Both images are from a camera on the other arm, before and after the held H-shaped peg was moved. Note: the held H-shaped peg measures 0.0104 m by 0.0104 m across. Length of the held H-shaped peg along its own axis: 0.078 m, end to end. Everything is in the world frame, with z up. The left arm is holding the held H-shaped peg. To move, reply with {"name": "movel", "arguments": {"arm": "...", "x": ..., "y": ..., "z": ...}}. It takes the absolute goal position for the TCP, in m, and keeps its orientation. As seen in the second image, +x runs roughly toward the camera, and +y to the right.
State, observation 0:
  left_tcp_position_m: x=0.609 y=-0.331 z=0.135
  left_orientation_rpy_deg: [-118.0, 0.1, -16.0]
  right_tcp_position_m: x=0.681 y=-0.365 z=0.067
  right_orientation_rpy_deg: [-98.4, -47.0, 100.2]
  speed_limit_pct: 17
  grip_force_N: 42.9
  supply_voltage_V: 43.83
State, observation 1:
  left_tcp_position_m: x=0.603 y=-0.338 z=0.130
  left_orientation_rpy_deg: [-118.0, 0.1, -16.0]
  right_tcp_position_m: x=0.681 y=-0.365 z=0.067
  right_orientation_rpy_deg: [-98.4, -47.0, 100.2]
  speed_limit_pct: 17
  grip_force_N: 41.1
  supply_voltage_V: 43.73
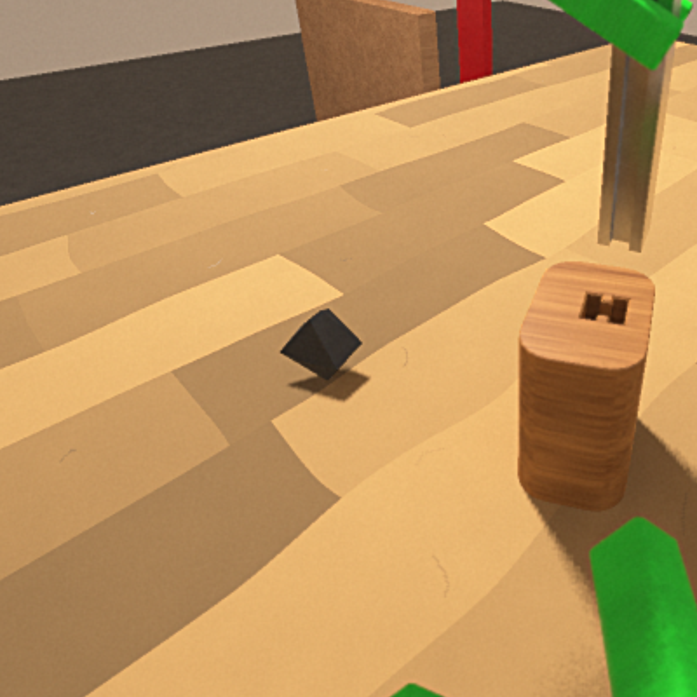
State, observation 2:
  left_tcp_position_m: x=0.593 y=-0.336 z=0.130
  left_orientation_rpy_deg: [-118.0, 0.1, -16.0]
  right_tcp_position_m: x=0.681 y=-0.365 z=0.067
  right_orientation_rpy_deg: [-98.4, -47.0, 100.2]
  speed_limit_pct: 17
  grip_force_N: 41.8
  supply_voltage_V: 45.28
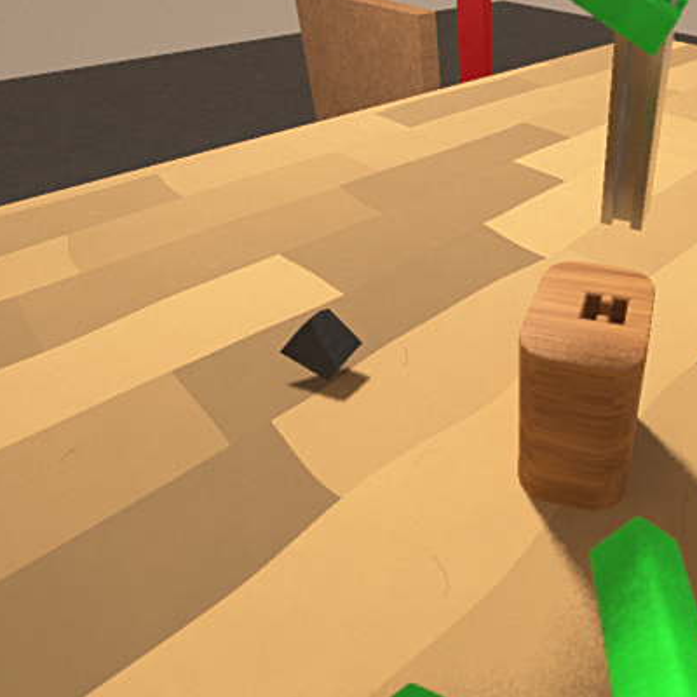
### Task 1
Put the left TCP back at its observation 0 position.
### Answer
{"name": "movel", "arguments": {"arm": "left", "x": 0.609, "y": -0.331, "z": 0.135}}
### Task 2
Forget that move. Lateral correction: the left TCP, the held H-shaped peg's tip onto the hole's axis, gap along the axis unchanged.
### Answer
{"name": "movel", "arguments": {"arm": "left", "x": 0.596, "y": -0.339, "z": 0.130}}
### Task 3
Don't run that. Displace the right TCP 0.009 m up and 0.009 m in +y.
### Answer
{"name": "movel", "arguments": {"arm": "right", "x": 0.681, "y": -0.356, "z": 0.076}}
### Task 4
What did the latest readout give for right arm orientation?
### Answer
[-98.4, -47.0, 100.2]
